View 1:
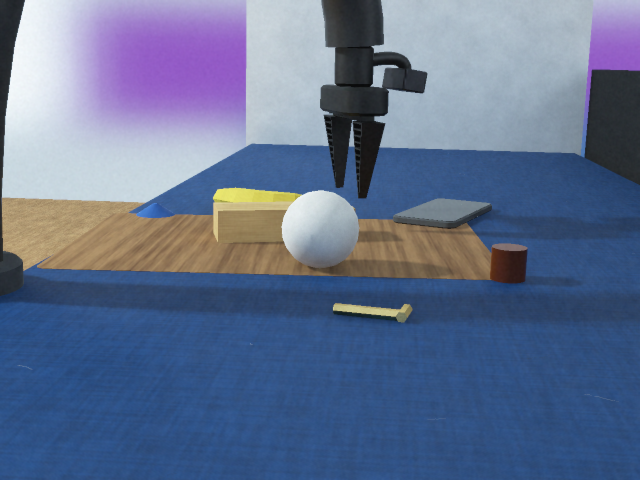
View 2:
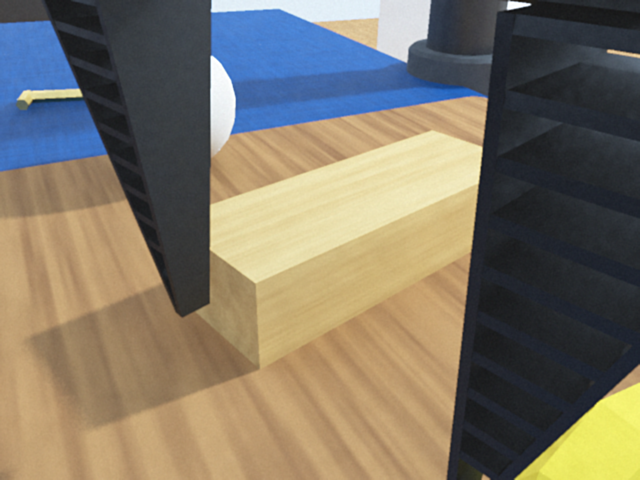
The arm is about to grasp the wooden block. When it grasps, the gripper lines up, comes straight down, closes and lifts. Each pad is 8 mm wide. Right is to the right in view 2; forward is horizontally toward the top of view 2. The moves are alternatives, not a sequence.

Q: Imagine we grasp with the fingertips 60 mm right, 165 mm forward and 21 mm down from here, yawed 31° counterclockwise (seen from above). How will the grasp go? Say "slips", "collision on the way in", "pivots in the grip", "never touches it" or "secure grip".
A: slips

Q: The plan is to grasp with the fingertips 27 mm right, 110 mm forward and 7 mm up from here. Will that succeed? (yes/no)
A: no

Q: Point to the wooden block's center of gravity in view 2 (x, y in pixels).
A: (364, 224)
